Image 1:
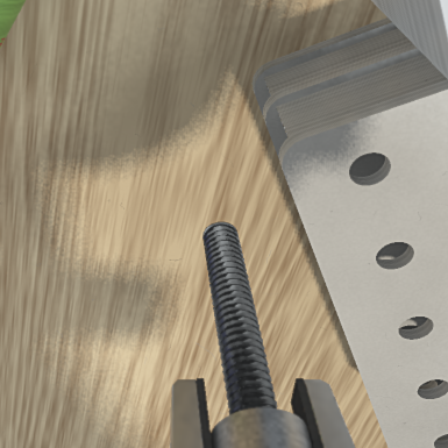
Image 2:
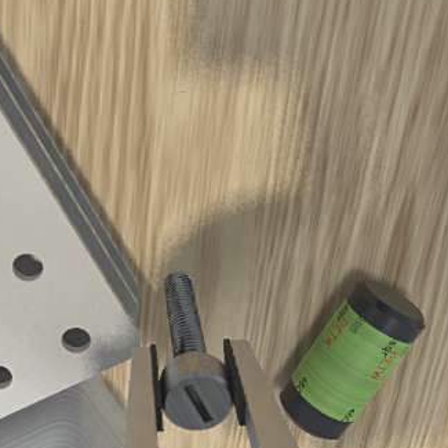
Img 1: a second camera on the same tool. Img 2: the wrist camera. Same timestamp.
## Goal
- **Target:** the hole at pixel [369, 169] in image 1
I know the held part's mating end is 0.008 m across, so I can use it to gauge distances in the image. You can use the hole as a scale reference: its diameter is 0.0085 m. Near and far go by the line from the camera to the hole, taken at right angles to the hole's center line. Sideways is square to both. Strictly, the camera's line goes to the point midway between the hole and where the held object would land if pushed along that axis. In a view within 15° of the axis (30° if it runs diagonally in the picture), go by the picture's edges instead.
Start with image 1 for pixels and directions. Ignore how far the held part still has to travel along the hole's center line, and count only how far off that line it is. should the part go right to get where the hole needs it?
yes

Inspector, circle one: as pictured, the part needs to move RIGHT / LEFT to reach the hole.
Right

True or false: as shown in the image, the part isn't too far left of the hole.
False

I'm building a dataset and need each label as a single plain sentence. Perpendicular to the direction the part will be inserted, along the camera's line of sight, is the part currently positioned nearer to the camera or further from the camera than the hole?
It is positioned further from the camera.

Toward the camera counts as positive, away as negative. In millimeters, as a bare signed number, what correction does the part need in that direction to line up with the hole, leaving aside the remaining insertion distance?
4
